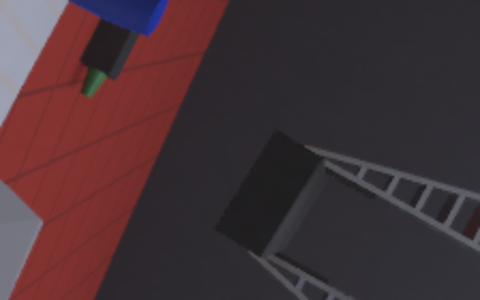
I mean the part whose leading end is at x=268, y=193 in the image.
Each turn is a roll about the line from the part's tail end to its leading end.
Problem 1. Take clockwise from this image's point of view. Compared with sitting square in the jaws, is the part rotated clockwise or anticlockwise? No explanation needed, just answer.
Clockwise
